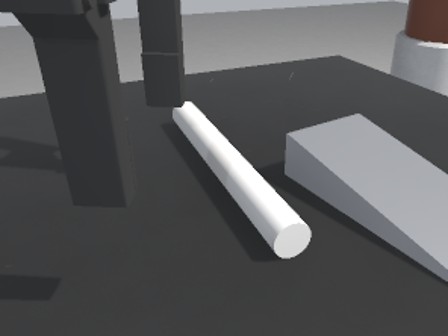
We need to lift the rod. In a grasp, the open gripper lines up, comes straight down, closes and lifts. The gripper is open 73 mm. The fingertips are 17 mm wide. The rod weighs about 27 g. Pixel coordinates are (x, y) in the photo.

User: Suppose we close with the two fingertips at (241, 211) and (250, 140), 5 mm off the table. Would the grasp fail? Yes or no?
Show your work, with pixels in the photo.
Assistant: Way in: a finger hits the rod at (259, 191).
Answer: Yes
